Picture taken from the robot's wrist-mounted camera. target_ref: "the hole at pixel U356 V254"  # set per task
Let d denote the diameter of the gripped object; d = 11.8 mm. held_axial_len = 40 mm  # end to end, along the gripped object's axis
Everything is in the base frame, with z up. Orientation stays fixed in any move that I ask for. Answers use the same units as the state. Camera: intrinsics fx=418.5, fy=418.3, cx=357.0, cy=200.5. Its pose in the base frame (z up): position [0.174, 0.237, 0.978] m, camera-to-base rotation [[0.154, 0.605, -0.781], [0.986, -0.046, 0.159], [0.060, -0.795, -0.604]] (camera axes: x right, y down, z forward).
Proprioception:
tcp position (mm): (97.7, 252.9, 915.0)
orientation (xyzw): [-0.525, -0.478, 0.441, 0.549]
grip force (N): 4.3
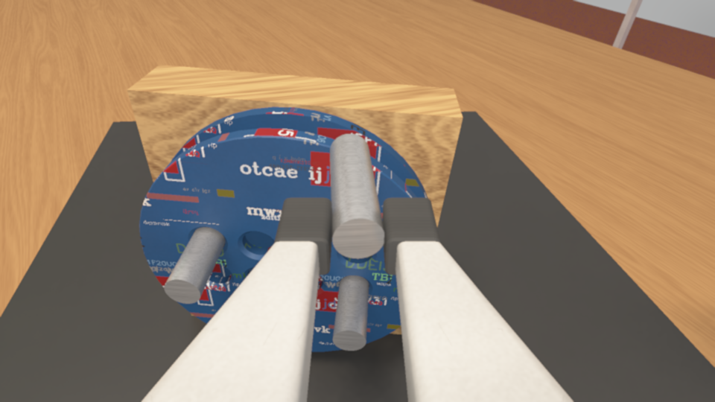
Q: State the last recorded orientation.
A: [-0.525, -0.478, 0.441, 0.549]
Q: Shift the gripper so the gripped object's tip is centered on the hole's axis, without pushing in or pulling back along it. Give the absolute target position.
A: (98.7, 257.6, 869.4)
